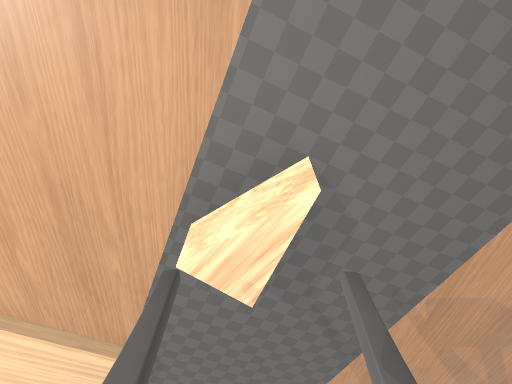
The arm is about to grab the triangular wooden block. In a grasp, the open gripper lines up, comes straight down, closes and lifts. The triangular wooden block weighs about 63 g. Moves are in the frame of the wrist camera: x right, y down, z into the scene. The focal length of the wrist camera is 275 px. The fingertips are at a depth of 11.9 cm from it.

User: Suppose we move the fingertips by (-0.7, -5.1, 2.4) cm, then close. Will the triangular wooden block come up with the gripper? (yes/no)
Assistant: no

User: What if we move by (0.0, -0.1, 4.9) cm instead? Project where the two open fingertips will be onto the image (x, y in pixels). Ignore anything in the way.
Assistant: (202, 248) and (316, 249)

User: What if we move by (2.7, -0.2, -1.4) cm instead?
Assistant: (239, 279) and (423, 281)

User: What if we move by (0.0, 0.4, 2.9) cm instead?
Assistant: (194, 265) and (325, 267)

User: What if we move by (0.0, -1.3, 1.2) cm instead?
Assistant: (187, 241) and (334, 242)
